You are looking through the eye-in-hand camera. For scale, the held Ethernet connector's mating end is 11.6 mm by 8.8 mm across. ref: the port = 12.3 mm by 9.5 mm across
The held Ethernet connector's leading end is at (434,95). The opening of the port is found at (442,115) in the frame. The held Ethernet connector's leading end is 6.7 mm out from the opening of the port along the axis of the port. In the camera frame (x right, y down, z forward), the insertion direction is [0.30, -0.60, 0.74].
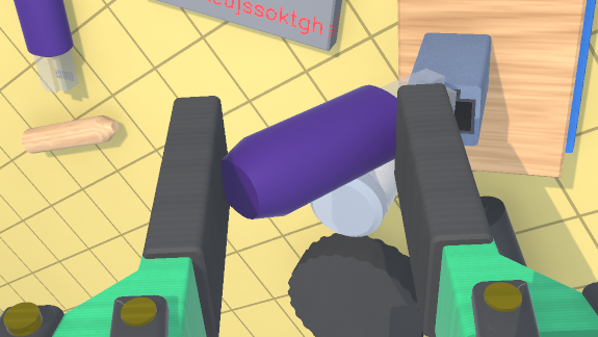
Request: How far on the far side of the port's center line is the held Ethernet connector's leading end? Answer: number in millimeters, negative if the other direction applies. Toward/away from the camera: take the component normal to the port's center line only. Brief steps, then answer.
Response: Tip at (434,95), port at (442,115)
Gap along the axis ≈ 6.7 mm
Pushed straight in, it lands at (438,80)
Its miss has a component of 32.9 px closer to the camera
Scale that way ≈ 4.01 px/mm
Offset = 32.9 / 4.01 = 8.2 mm
Answer: -8.2
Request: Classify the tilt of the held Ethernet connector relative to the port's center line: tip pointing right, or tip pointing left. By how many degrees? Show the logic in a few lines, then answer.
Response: Tip at (434,95)
50 mm back along its center line: (242,187)
If it were straight, that would be at (389,253)
The difference has a component of 163.8 px left
At about 5.94 px/mm, that's 163.8 / 5.94 = 27.6 mm
Its tail end leans asin(27.6 / 50) = 34° that way, so its tip points right
Answer: Right, 34 deg
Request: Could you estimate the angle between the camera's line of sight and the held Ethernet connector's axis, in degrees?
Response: 46 deg
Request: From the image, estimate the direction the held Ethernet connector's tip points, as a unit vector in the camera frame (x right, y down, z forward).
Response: [0.78, -0.39, 0.50]
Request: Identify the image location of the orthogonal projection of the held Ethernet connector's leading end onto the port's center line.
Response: (438,131)
